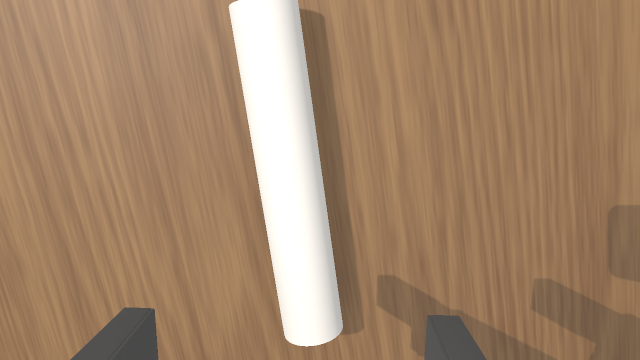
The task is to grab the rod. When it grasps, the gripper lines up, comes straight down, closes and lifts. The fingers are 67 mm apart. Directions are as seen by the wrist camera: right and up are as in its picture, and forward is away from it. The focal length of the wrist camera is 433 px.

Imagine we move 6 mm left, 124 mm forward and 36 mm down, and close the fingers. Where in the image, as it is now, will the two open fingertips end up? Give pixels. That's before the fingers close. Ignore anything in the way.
(233, 320) and (358, 323)

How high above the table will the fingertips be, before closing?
8 mm

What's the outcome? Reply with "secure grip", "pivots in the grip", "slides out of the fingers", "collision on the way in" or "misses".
secure grip
